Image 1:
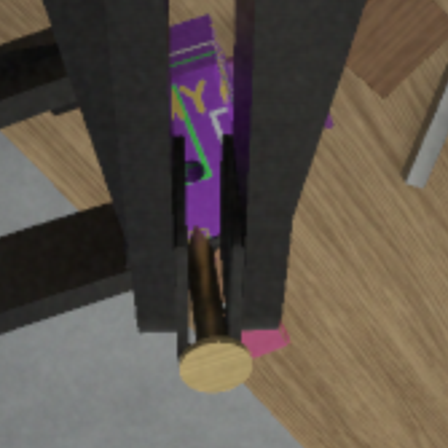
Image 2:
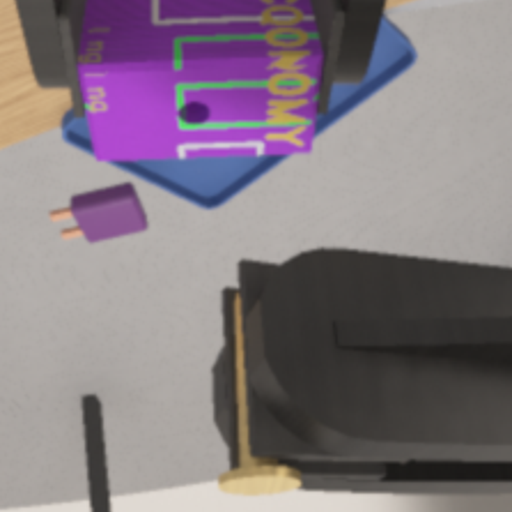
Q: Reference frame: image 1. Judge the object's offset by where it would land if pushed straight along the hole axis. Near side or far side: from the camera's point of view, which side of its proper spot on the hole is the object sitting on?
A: Near side

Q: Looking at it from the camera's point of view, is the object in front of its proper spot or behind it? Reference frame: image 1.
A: front

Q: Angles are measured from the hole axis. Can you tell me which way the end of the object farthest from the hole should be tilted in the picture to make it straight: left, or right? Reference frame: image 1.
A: Left

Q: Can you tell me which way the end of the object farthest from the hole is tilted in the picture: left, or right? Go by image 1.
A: Right
